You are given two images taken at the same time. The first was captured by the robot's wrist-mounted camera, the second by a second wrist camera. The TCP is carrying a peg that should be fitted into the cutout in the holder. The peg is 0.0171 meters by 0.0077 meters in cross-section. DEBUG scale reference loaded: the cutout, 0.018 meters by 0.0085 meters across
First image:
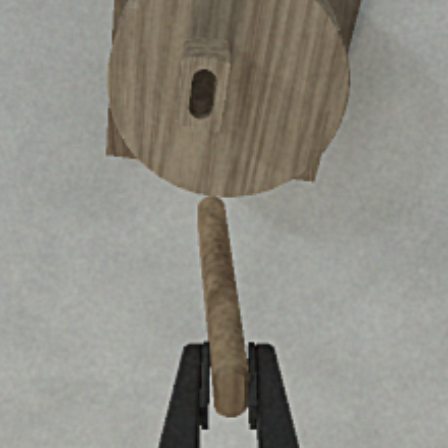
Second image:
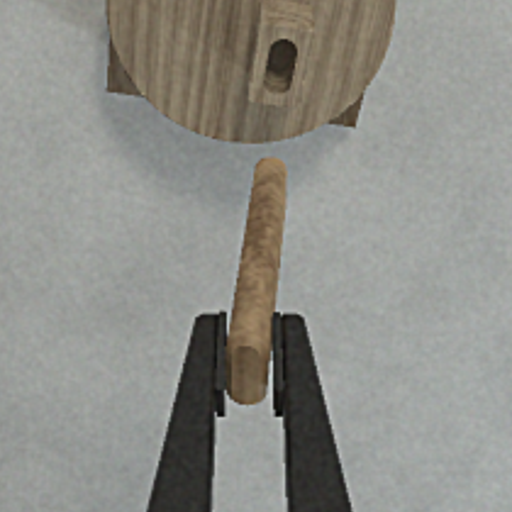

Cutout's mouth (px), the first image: (202, 94)
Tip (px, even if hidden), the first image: (211, 220)
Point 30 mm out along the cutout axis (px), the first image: (201, 135)
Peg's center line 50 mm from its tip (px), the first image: (225, 343)
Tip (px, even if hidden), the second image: (270, 186)
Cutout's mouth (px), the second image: (280, 67)
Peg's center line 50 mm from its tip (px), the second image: (253, 319)
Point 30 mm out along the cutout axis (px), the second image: (281, 117)
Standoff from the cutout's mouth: 72 mm
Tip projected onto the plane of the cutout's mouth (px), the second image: (270, 52)
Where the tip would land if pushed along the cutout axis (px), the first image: (211, 107)
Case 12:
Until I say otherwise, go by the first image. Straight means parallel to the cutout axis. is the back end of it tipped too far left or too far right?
right
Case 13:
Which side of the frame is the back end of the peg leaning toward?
Right
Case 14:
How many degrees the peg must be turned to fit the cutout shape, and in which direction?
9° clockwise
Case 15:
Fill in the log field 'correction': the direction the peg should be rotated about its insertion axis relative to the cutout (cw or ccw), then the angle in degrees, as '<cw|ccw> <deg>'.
cw 9
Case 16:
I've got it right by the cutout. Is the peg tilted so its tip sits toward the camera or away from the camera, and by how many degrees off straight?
Tip toward the camera, 2°
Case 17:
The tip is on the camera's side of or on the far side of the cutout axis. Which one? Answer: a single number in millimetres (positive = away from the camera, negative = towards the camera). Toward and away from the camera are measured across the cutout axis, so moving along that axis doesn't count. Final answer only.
5
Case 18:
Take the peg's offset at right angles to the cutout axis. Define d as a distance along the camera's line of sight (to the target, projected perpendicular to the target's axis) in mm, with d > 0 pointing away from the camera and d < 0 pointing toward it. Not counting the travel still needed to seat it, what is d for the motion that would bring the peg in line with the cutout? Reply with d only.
-5
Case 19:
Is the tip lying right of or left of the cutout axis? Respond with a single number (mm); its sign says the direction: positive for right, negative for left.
3
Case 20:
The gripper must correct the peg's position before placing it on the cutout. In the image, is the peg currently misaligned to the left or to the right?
To the right
